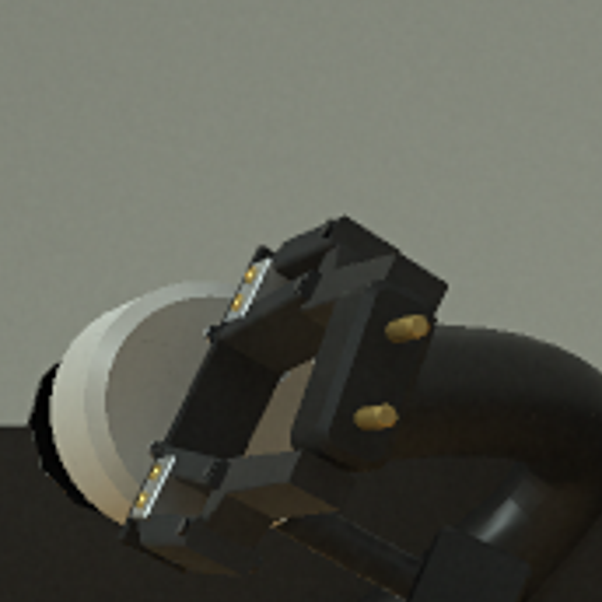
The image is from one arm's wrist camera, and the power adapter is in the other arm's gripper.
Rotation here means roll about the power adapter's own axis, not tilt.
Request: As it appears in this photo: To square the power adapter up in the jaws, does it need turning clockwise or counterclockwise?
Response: clockwise

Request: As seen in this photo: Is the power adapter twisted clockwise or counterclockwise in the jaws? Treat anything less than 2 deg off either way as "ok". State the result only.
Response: counterclockwise
